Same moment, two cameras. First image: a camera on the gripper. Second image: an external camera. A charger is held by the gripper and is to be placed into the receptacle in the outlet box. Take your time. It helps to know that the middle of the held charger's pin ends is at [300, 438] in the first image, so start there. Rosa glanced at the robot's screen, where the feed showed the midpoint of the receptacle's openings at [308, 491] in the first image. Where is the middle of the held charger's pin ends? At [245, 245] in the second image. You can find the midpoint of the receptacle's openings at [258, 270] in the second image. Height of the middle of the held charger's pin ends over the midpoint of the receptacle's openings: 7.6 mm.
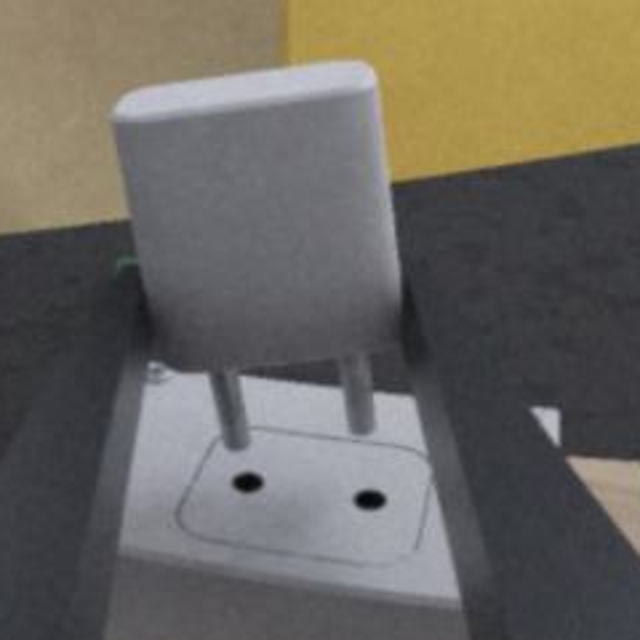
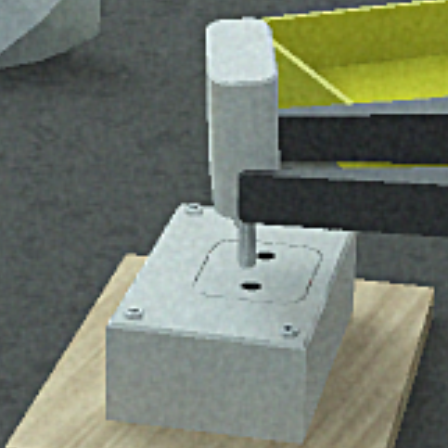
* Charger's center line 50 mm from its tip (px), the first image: [248, 125]

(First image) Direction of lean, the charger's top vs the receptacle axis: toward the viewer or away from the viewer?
Away

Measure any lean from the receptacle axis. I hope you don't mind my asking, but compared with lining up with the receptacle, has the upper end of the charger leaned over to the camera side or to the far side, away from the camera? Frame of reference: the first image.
Far side

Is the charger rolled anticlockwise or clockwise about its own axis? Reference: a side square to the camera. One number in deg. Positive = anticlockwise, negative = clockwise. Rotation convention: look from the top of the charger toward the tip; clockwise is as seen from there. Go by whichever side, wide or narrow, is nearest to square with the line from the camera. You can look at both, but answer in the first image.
-3.8
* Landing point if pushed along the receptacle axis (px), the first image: [301, 476]

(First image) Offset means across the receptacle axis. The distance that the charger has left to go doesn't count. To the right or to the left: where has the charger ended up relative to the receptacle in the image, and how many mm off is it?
To the left, 1.1 mm

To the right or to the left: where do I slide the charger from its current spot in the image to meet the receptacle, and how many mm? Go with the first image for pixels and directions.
To the right, 1.1 mm
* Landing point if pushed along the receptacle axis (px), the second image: [244, 272]

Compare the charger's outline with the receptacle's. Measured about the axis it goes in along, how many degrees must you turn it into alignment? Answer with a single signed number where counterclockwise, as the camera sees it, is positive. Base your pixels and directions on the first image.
-15.5 degrees

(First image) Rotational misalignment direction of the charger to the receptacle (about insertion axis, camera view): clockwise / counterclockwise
counterclockwise
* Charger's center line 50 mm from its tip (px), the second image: [241, 68]

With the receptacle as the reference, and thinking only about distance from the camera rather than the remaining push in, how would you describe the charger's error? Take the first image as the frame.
Further from the camera than the target

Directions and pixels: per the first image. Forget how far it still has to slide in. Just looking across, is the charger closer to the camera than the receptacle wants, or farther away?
farther away

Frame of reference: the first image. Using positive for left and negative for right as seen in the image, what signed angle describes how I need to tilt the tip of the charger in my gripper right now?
7.4°

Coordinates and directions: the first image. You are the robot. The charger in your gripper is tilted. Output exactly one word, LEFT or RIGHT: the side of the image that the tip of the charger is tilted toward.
RIGHT
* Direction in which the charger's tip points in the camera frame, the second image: [0.02, 0.85, 0.52]
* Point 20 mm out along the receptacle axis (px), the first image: [307, 385]
